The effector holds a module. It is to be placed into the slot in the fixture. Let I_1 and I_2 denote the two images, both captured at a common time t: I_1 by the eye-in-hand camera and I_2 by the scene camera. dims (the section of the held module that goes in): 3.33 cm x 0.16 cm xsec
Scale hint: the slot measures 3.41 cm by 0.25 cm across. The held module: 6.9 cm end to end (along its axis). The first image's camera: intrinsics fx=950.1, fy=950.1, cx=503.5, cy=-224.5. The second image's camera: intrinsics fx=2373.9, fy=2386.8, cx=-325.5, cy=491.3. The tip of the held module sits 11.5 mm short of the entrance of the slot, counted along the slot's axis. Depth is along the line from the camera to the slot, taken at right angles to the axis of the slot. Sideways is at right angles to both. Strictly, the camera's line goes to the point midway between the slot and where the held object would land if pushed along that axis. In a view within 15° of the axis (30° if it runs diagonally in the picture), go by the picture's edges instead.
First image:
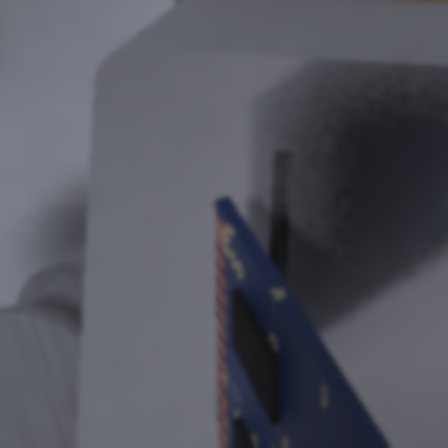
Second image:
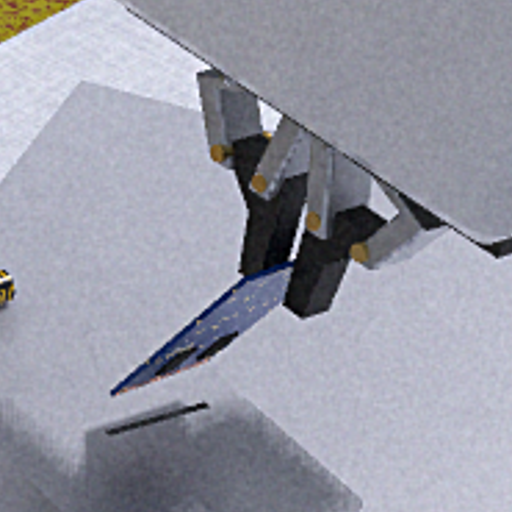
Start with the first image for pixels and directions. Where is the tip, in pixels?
[223, 338]
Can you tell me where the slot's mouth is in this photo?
[276, 285]
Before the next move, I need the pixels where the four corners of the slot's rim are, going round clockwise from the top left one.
[274, 151], [293, 152], [279, 418], [260, 417]
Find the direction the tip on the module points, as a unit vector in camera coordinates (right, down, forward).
[-0.52, -0.06, 0.85]
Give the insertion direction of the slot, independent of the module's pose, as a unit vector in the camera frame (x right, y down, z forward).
[0.00, -0.02, 1.00]
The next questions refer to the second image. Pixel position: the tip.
[158, 376]
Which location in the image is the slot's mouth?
[157, 418]
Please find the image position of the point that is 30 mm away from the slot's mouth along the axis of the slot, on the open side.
[180, 326]
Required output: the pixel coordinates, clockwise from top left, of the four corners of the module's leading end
[108, 392], [205, 356], [208, 362], [111, 397]
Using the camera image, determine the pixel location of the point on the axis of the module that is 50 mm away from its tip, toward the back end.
[256, 295]
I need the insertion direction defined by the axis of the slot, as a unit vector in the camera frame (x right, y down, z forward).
[-0.08, 0.78, 0.62]
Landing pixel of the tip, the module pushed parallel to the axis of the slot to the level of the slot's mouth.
[150, 411]
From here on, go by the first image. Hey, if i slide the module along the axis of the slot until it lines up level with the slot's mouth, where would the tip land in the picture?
[249, 282]
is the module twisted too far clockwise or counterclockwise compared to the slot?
counterclockwise
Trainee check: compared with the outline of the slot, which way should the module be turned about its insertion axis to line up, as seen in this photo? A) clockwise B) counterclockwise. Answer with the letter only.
A
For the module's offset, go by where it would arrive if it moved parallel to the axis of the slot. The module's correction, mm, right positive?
3 mm
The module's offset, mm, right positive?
-3 mm
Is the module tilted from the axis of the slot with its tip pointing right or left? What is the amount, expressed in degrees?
left, 29°
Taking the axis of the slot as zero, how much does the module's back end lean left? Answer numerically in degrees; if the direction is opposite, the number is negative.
-29
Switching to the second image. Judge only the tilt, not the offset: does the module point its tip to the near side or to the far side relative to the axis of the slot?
far side
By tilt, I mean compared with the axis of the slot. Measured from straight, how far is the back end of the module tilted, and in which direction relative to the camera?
24°, toward the camera
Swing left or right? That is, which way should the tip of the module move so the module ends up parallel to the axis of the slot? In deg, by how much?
right, 21°
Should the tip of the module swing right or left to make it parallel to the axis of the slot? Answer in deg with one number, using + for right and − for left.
21
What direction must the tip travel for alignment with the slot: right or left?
right
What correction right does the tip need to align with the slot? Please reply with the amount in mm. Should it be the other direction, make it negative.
2
